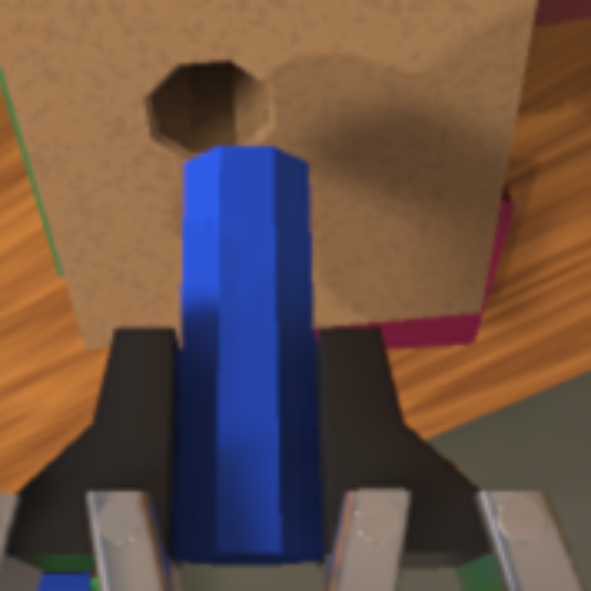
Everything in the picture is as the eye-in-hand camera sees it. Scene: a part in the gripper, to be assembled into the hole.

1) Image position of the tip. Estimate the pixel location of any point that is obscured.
(246, 174)
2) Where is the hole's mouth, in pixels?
(211, 113)
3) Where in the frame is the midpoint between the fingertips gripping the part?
(247, 352)
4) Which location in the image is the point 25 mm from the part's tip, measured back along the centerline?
(247, 350)
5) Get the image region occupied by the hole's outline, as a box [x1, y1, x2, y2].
[151, 65, 268, 156]
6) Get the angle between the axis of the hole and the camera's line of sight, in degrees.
39
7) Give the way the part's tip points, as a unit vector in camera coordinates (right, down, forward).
[0.00, -0.91, 0.41]
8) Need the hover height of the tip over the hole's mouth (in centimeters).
1.41
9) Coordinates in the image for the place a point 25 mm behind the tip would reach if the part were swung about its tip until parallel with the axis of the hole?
(261, 316)
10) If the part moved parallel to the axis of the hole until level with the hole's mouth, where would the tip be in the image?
(240, 109)
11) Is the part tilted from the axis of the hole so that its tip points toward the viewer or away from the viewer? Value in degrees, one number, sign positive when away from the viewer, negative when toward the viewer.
-20
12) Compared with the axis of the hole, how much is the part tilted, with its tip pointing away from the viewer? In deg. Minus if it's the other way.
-20
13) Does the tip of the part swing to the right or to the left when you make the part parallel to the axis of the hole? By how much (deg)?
5 degrees left
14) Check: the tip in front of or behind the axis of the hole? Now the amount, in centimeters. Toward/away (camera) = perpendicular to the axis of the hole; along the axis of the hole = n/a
0.02 cm in front
